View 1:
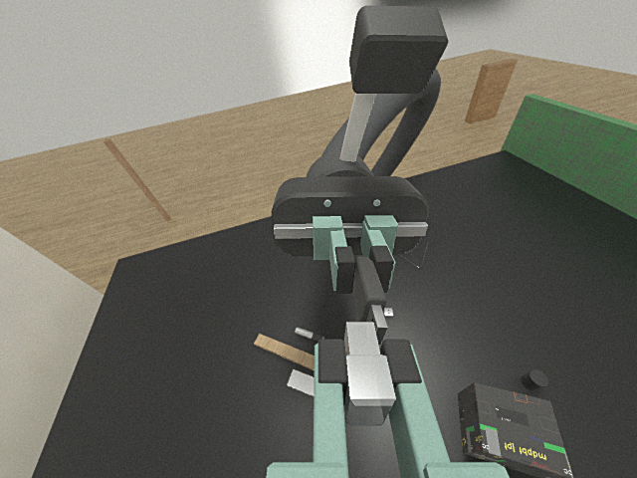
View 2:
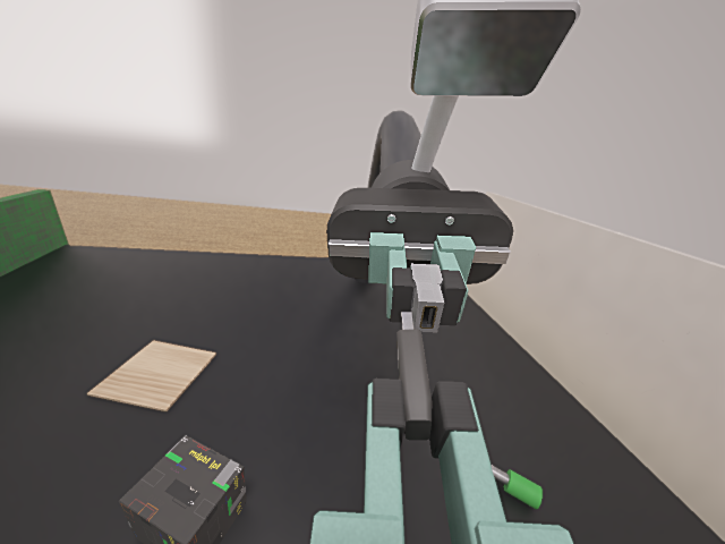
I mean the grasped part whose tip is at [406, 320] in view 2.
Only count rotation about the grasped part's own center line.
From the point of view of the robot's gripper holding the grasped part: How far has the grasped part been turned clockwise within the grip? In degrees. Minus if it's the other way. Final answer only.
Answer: -6
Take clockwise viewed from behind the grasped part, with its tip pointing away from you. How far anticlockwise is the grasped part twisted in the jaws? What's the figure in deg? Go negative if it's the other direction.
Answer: 6
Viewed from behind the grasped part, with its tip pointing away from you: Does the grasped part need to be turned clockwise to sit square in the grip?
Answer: yes
